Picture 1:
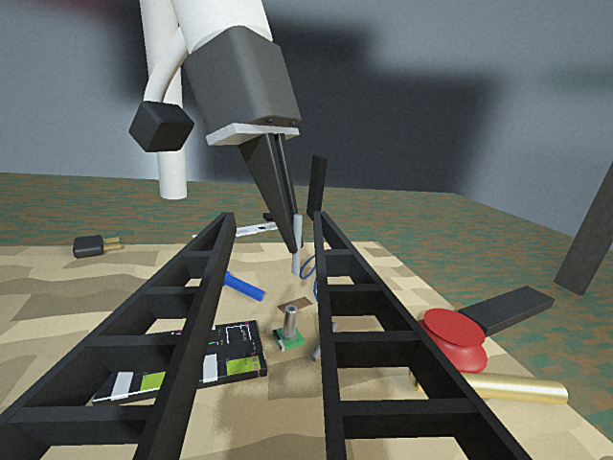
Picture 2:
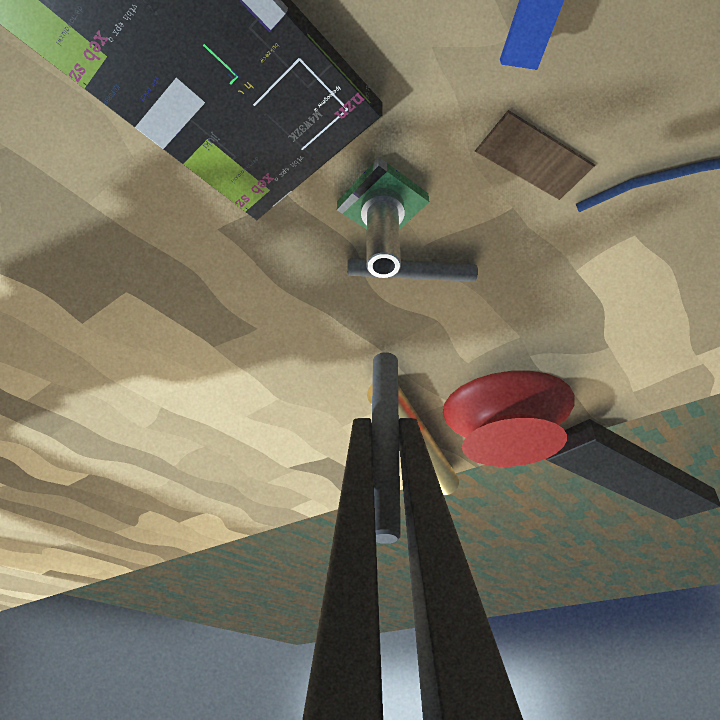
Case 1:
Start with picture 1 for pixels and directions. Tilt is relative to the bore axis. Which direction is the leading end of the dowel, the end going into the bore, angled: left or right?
right
